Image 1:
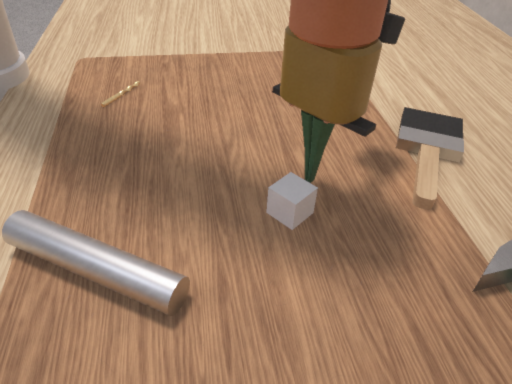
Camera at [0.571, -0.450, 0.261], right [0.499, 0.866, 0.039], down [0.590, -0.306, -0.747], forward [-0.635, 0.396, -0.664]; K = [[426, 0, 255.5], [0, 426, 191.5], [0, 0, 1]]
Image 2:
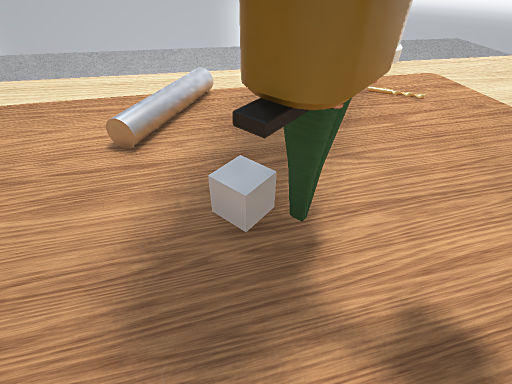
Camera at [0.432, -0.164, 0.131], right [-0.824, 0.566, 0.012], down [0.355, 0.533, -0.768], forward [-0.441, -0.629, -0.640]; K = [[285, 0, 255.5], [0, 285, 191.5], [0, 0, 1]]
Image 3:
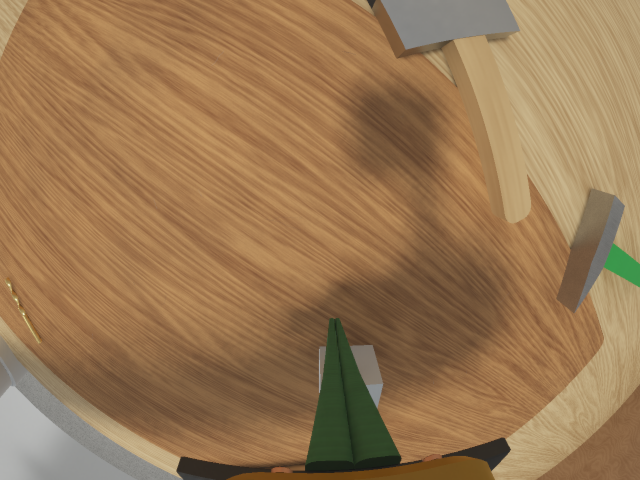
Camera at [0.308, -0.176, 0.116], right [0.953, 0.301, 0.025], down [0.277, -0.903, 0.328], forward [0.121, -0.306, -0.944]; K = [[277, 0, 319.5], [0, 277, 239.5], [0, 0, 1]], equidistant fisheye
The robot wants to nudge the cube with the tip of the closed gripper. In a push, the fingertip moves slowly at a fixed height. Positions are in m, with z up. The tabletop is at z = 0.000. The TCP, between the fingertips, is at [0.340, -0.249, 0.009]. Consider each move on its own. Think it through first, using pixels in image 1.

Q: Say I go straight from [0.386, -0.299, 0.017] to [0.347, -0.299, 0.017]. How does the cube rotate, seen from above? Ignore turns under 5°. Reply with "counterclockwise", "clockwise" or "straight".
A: Center of mass: [291, 200]
Path: [292, 225] to [267, 196]
Looking along the push, its line passes 0.018 m left of the center of mass.
Pushing on the left turns it clockwise.
Answer: clockwise

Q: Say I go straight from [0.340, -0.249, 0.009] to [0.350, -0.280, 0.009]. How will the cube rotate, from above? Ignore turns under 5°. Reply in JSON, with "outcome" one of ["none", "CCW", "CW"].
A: Center of mass: [291, 200]
Path: [309, 181] to [286, 198]
Looking along the push, its line passes 0.008 m right of the center of mass.
Pushing on the right turns it counterclockwise.
Answer: {"outcome": "CCW"}
